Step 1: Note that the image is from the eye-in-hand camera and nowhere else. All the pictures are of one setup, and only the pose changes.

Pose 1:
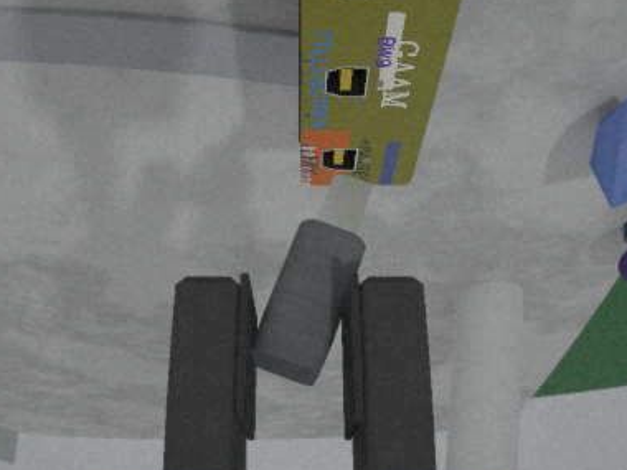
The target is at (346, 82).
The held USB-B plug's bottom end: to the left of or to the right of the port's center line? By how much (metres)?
0.0003 m left

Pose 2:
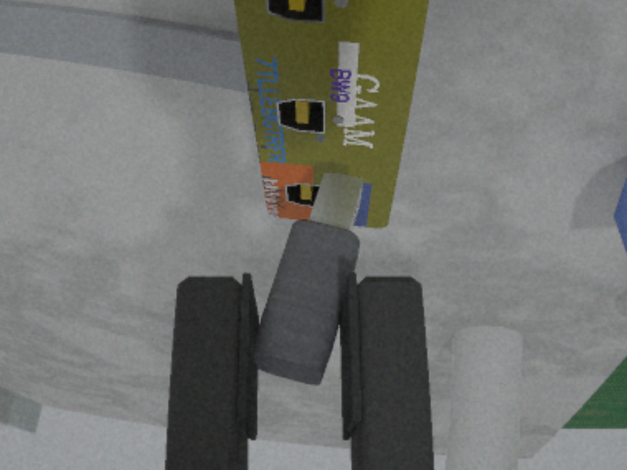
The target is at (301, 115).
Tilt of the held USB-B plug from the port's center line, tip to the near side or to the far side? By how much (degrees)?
0 degrees
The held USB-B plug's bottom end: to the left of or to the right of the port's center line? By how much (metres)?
0.0095 m right

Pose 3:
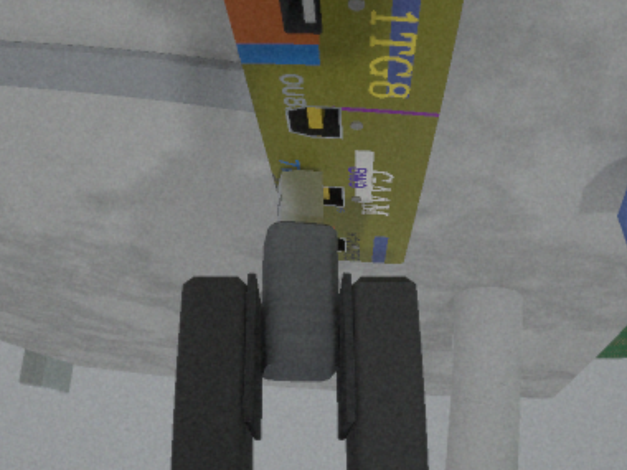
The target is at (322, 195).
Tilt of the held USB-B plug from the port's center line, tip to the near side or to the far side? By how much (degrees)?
7 degrees to the far side
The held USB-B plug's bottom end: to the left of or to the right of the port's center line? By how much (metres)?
0.0049 m left

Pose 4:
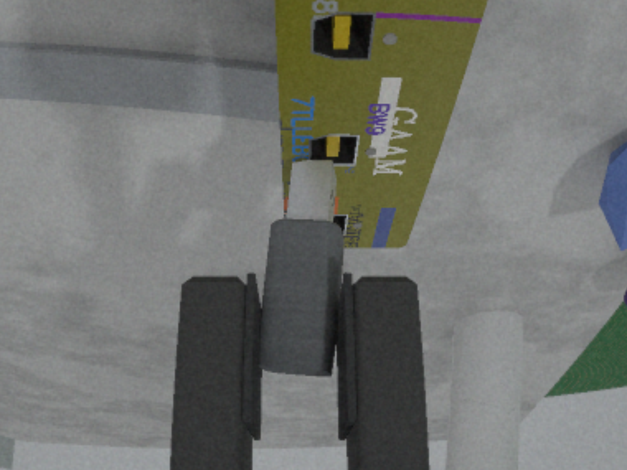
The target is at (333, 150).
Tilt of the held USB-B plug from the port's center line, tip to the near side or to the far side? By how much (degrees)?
9 degrees to the near side
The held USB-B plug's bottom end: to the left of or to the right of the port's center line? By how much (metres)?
0.0034 m left

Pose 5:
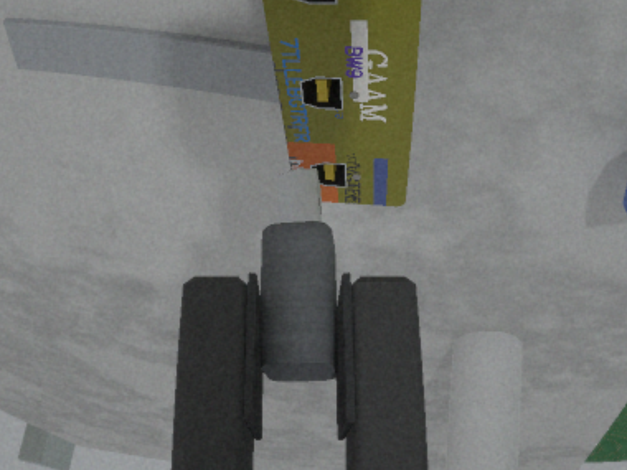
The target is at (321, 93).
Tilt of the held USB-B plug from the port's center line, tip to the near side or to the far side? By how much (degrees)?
3 degrees to the near side
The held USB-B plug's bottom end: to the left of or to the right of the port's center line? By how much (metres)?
0.0015 m left
